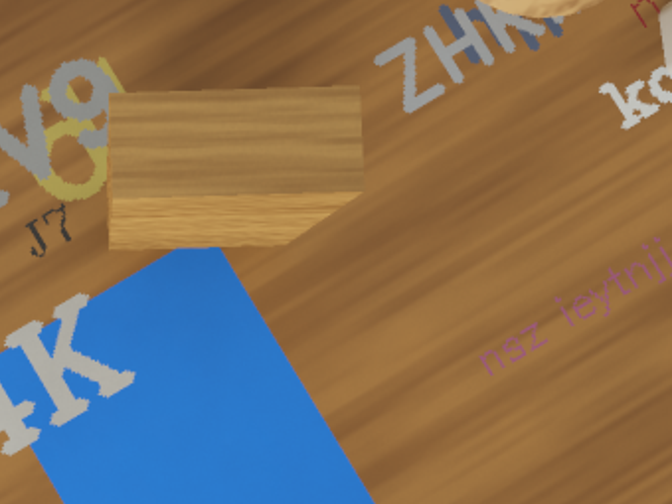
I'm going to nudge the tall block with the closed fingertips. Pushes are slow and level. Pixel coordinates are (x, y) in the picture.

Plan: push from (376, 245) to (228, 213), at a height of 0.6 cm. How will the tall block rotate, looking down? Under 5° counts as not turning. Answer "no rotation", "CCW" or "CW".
no rotation
